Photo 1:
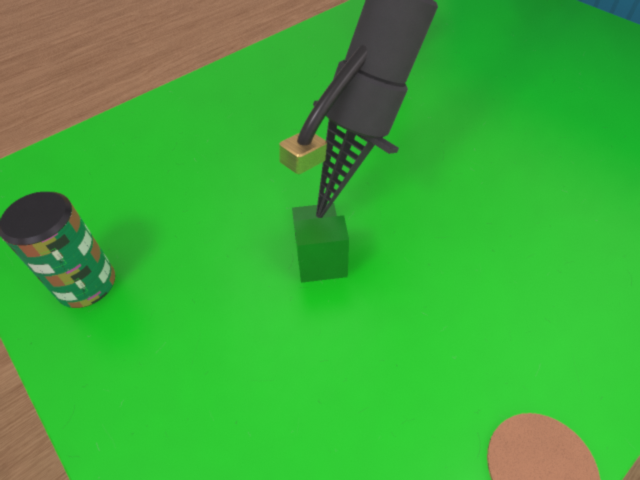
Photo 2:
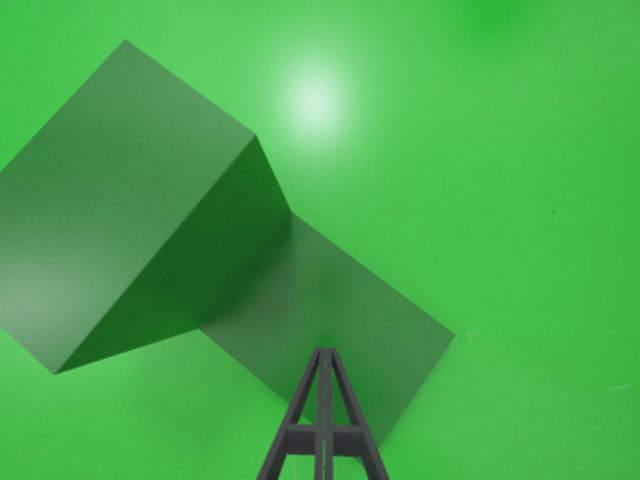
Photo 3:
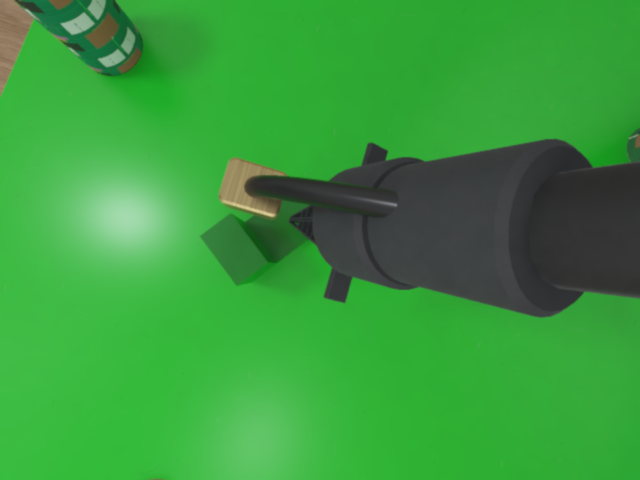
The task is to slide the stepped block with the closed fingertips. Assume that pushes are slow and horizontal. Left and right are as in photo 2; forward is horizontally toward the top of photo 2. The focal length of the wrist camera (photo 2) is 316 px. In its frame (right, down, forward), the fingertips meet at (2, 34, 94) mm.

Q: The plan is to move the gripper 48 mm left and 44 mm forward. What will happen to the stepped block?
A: It slides along with almost no turn.

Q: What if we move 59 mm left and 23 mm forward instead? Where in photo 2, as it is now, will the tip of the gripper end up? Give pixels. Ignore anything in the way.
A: (135, 277)

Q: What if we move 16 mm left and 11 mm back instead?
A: (272, 393)
